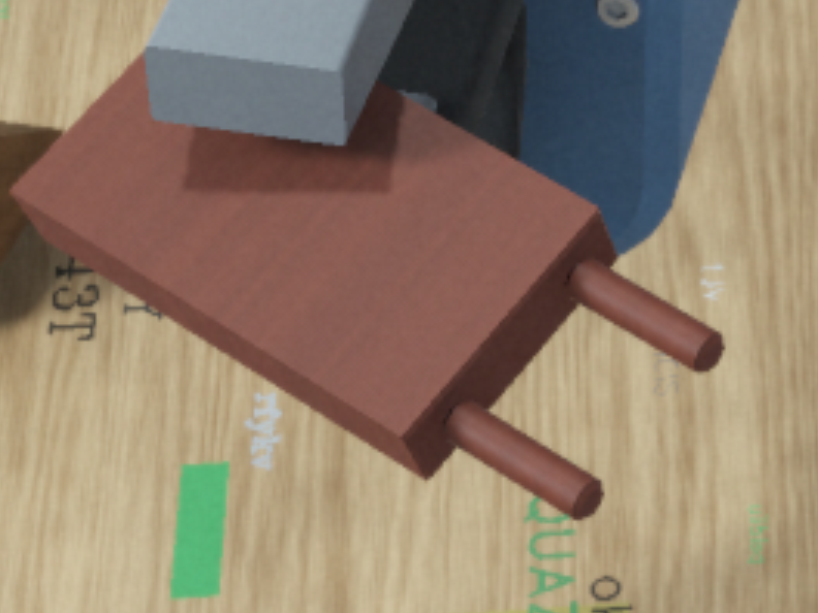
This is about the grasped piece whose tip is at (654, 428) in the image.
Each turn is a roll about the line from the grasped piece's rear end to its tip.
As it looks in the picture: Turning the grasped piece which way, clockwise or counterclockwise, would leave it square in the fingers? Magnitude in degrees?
clockwise, 24°
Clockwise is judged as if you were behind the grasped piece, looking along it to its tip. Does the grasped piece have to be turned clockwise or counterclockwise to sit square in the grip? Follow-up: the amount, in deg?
counterclockwise, 24°
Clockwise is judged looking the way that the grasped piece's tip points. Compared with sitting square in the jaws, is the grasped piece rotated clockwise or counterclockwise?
clockwise
